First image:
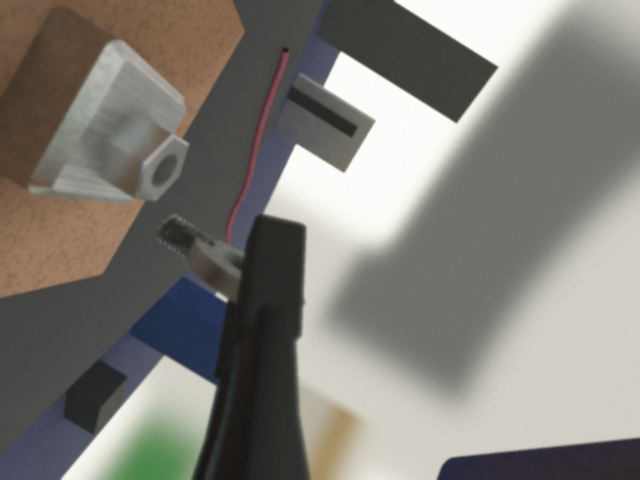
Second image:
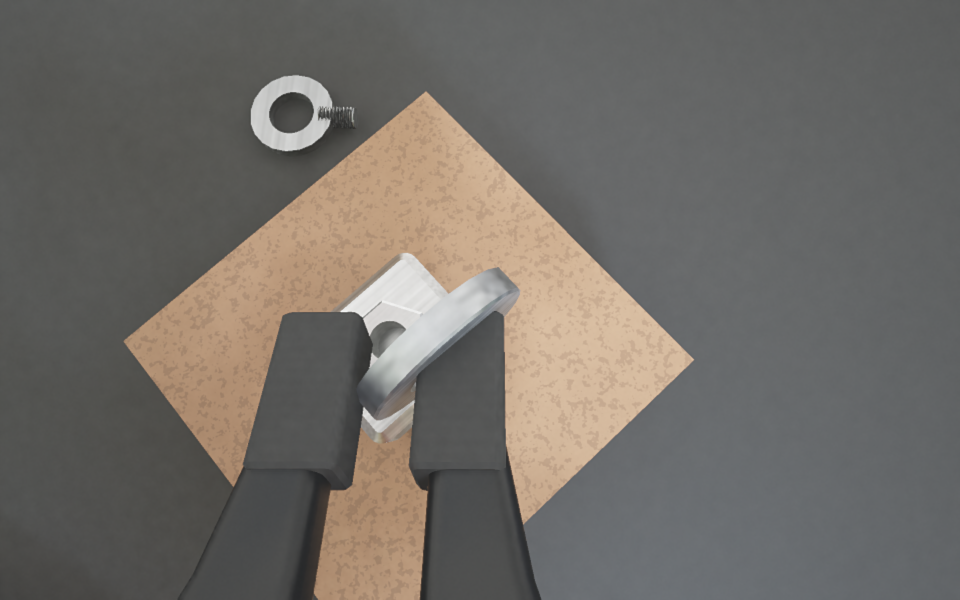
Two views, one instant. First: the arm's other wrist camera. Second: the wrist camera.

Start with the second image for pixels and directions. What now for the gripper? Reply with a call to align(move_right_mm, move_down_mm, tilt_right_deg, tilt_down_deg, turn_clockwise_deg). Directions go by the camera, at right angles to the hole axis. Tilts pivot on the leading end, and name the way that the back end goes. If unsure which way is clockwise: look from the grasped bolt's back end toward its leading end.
align(-10.6, -3.0, 0, -1, 0)
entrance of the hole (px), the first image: (164, 170)
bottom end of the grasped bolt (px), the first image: (165, 226)
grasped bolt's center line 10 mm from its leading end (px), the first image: (212, 255)
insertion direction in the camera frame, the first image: [-0.85, -0.52, -0.02]
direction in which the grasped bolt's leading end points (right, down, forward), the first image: [-0.85, -0.53, -0.01]
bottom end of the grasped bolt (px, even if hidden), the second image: (453, 357)
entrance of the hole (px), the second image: (389, 340)
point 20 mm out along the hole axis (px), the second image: (356, 319)
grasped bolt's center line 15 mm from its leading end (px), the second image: (443, 347)
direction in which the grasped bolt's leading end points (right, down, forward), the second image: [0.04, 0.19, 0.98]
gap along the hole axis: 0.0028 m
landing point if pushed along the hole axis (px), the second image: (455, 359)
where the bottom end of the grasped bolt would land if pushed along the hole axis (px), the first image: (152, 218)
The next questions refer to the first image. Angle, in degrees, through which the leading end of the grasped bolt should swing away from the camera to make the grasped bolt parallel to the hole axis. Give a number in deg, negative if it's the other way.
-1
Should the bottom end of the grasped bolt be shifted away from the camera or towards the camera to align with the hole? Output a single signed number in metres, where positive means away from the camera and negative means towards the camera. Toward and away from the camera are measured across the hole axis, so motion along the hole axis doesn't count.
-0.0073
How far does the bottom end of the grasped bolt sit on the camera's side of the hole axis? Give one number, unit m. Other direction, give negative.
-0.0073
